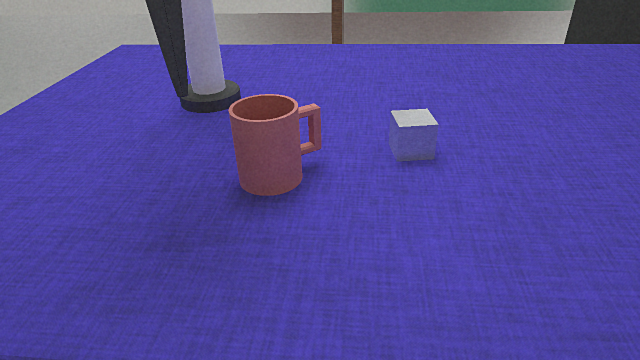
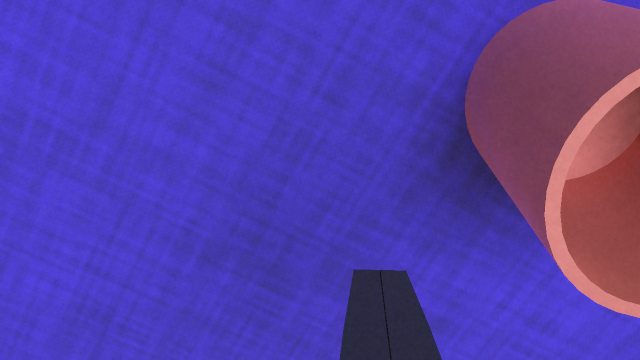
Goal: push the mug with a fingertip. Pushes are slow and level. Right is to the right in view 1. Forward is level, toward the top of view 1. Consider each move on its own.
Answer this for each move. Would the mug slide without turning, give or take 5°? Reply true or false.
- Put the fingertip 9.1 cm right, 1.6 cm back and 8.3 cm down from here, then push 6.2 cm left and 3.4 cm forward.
false
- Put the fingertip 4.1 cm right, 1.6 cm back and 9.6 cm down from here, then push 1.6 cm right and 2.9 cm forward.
true
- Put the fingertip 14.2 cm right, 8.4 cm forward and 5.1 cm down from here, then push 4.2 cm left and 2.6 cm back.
true
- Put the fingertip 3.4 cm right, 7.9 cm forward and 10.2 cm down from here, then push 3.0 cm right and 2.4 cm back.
false
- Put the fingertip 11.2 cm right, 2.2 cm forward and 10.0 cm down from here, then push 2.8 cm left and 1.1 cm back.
false
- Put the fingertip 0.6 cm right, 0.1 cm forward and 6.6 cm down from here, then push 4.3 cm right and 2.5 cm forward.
true
